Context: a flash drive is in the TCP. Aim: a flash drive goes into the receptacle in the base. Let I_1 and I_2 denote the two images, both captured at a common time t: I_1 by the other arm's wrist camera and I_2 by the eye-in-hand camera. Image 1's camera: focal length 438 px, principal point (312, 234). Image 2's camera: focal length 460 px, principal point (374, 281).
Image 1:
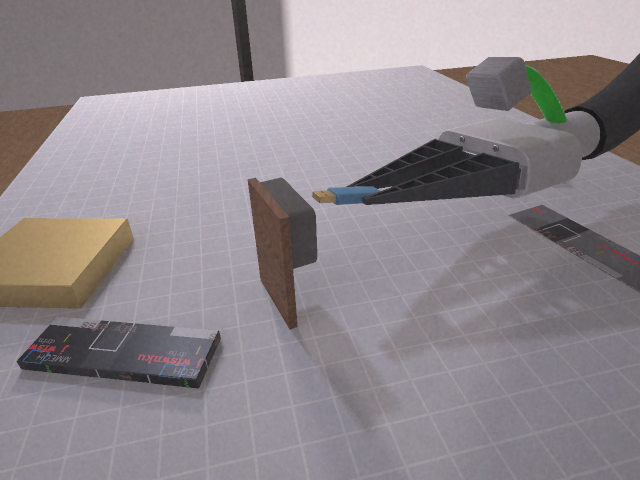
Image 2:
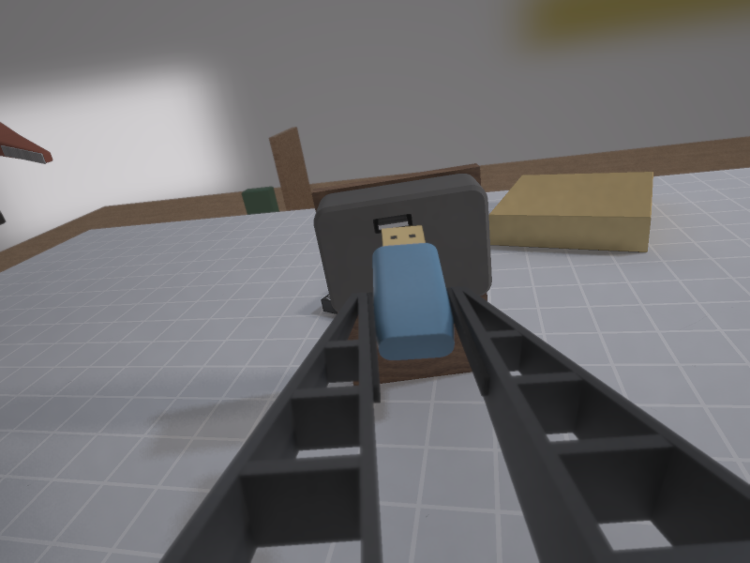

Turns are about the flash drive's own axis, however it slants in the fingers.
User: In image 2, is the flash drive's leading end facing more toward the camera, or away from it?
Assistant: away
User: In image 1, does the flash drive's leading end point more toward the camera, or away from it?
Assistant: toward
